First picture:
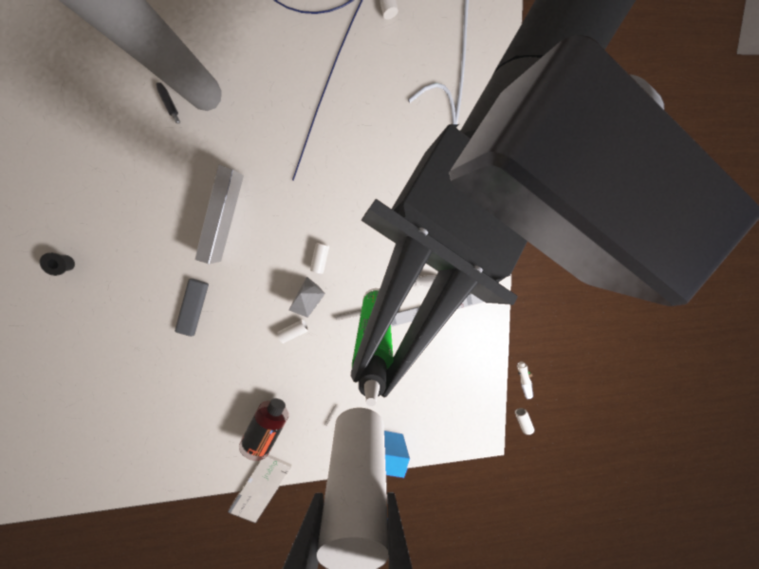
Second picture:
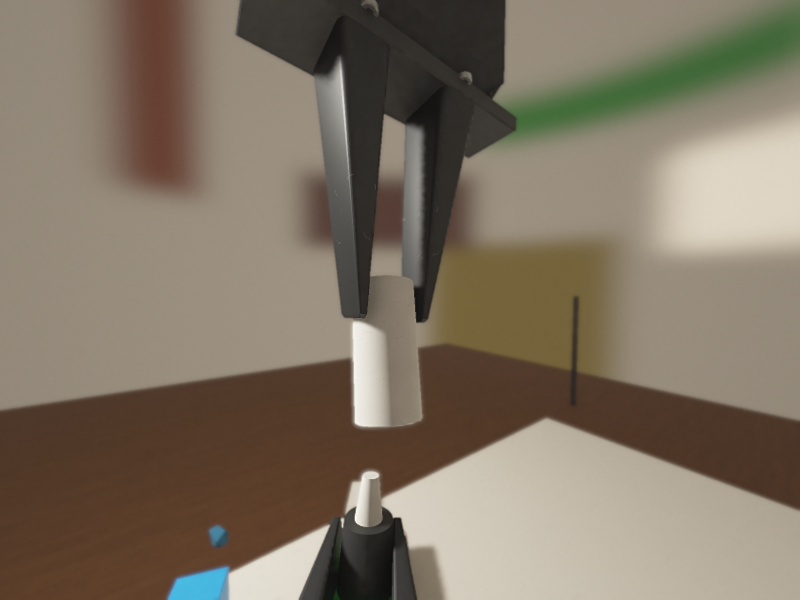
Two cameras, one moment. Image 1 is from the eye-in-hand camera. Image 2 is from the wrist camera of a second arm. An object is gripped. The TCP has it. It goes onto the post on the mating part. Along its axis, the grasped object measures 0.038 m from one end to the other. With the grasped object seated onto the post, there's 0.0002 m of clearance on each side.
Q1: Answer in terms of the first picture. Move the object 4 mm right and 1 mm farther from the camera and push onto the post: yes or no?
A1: No. Tilt the object's tail end 2° left and 8° closer to the camera, pivoting on its leading end. Then make that move, and guide it straight on.
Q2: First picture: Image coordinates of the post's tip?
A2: (371, 402)
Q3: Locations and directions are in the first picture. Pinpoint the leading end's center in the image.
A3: (359, 424)
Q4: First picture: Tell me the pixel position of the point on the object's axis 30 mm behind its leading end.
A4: (354, 517)
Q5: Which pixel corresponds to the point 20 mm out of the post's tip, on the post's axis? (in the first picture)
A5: (369, 441)
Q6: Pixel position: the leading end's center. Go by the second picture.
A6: (389, 420)
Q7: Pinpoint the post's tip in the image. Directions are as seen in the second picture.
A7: (370, 475)
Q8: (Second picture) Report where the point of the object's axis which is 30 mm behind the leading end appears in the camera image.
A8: (384, 311)
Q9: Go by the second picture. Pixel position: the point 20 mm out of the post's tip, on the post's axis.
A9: (374, 396)
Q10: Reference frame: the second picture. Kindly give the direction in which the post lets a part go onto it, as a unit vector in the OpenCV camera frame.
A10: [-0.04, 0.99, -0.12]
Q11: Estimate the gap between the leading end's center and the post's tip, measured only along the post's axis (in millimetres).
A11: 14 mm
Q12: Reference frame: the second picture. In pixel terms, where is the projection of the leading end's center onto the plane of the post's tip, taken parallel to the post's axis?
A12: (386, 474)
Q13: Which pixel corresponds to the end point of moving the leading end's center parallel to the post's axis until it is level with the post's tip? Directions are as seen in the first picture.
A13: (361, 399)
